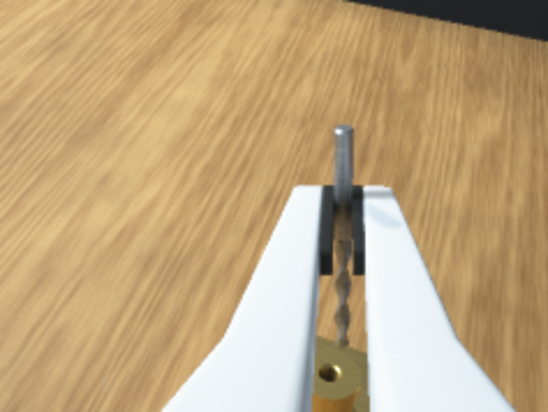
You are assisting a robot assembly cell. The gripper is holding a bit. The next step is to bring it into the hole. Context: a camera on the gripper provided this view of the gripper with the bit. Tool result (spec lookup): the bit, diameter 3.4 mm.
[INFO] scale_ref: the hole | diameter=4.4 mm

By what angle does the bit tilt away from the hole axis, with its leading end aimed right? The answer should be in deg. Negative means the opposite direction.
10

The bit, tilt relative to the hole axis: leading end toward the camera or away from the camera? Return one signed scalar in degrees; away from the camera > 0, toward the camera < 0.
2

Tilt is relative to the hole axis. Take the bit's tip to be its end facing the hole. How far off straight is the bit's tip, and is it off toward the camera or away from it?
2°, away from the camera
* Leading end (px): (341, 345)
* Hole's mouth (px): (329, 372)
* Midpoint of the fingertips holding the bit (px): (343, 195)
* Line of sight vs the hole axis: 44 deg
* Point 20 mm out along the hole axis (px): (346, 302)
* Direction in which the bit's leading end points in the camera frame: [-0.01, 0.88, 0.48]
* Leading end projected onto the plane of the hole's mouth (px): (334, 373)
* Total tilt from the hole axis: 10 deg
